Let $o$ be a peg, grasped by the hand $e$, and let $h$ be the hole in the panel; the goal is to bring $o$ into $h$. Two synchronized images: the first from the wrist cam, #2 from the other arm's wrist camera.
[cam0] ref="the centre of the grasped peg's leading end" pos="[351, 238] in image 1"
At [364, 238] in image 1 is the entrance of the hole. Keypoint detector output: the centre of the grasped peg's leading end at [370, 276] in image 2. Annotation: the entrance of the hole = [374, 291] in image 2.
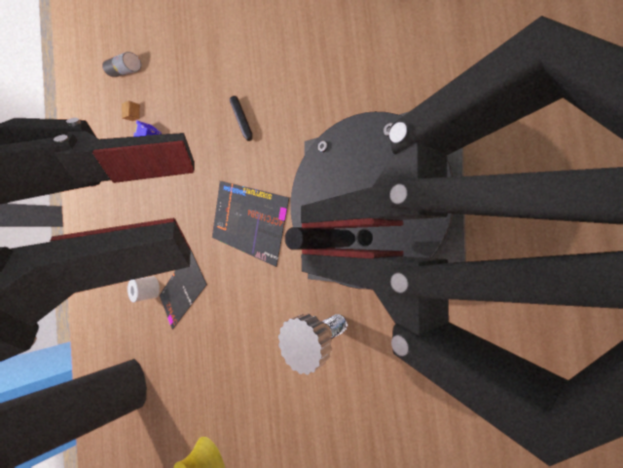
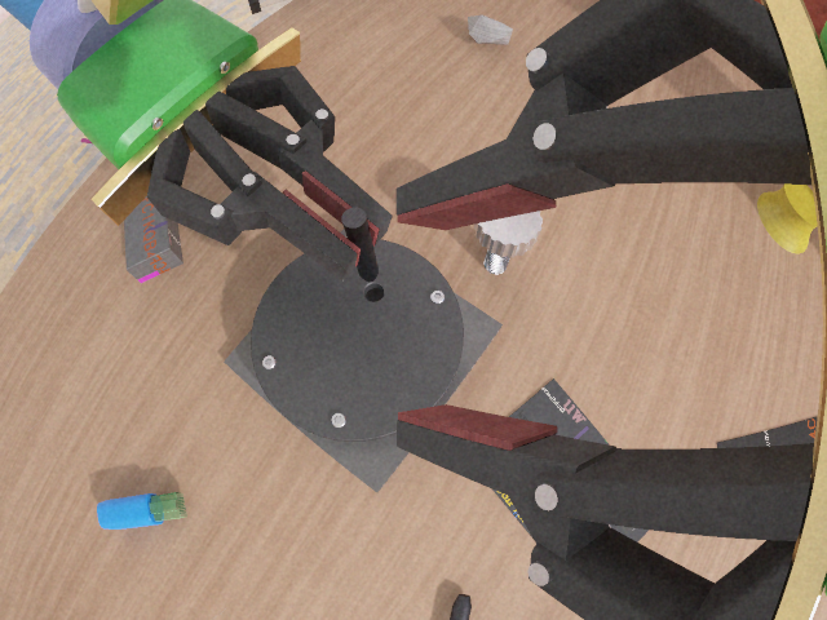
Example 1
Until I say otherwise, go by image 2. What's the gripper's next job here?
It's lined up and straight, so push it straight in.

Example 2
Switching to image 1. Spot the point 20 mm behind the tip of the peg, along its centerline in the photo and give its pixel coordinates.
[328, 238]

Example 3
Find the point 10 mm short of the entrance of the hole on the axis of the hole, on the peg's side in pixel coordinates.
[355, 238]

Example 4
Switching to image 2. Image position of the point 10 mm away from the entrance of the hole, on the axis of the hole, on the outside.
[371, 281]

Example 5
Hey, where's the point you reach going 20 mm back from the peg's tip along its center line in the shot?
[363, 251]

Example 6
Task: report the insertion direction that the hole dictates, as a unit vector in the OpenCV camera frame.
[0.01, 0.39, 0.92]

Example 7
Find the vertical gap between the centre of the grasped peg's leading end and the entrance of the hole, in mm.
14.7 mm

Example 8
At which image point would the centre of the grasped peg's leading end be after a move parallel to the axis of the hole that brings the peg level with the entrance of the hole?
[373, 292]

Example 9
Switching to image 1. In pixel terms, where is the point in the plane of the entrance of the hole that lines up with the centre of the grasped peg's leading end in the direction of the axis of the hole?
[364, 237]

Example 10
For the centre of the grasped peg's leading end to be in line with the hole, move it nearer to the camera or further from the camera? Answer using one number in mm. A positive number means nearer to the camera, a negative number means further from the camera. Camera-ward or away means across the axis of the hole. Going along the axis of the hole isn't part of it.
0.0
